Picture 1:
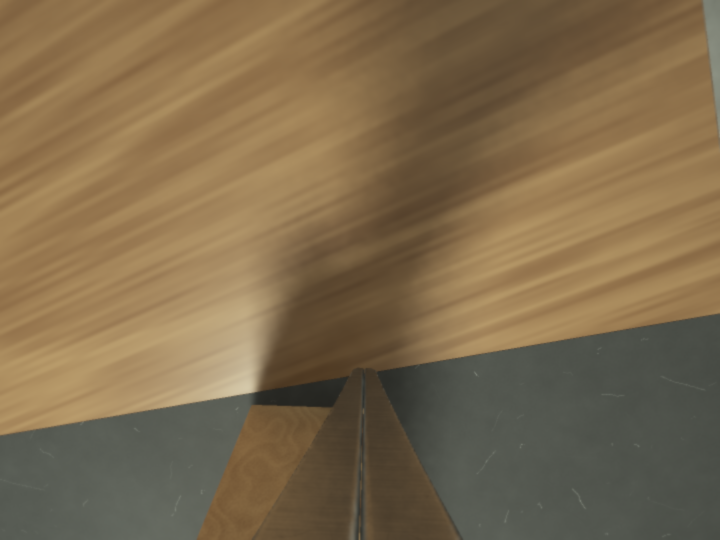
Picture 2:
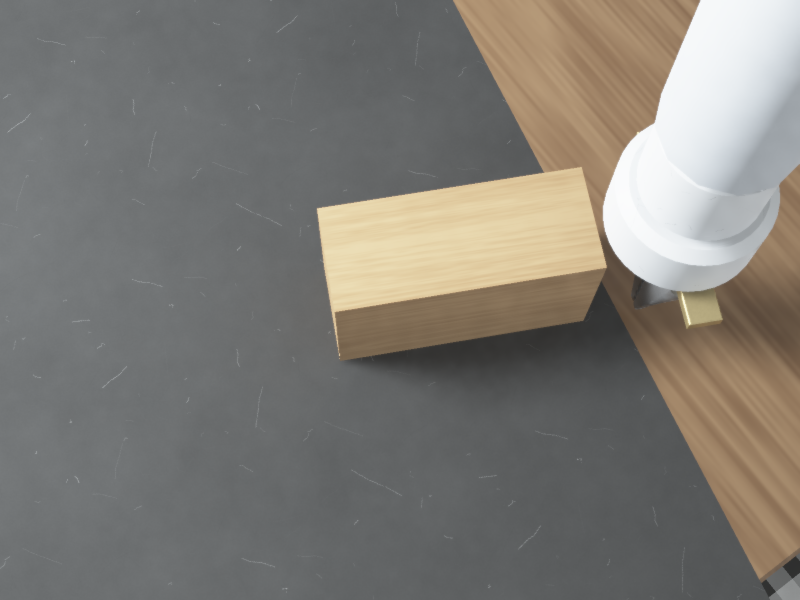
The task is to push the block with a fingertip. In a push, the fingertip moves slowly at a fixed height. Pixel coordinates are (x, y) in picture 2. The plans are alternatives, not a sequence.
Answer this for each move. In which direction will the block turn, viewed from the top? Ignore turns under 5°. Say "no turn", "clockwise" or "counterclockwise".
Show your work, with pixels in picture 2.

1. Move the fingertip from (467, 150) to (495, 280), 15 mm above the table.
Center of mass: (456, 267)
Looking along the push, its line passes 20 mm left of the center of mass.
Pushing on the left turns it clockwise.
Answer: clockwise

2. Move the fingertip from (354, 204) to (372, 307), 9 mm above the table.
Center of mass: (456, 267)
Looking along the push, its line passes 41 mm right of the center of mass.
Pushing on the right turns it counterclockwise.
Answer: counterclockwise

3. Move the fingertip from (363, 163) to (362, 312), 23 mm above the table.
Center of mass: (456, 267)
Looking along the push, its line passes 45 mm right of the center of mass.
Pushing on the right turns it counterclockwise.
Answer: counterclockwise
